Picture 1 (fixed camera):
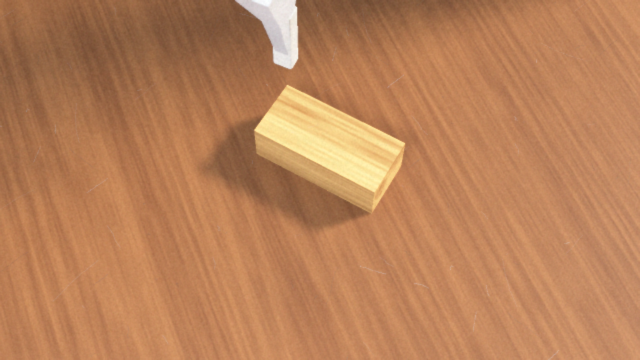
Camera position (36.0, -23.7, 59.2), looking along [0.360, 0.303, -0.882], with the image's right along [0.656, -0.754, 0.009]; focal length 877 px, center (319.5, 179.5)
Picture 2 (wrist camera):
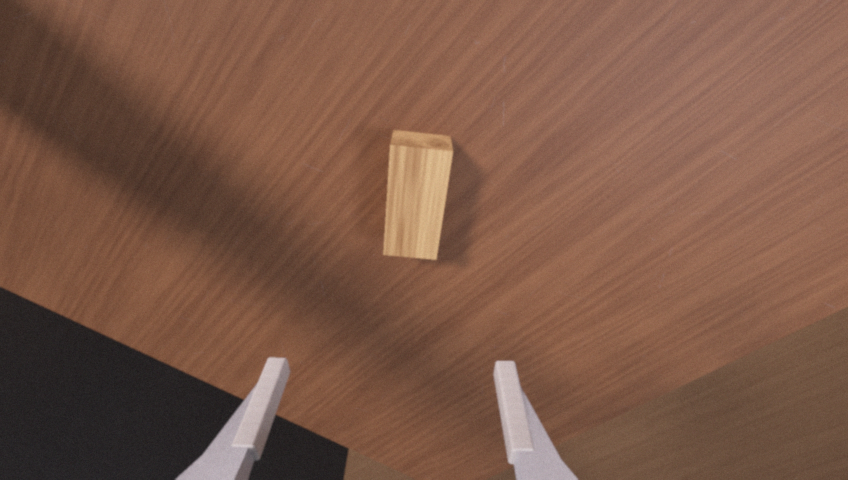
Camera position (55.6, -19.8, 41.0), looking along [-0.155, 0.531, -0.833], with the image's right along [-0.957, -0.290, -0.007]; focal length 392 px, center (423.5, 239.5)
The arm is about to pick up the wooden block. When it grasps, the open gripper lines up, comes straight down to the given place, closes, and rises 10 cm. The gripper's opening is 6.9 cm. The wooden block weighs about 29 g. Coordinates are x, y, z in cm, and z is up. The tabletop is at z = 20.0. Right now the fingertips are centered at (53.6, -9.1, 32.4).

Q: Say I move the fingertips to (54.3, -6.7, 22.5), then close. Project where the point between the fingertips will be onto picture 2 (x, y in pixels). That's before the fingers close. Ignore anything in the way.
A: (382, 249)

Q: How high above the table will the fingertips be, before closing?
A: 2.5 cm

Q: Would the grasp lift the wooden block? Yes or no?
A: No
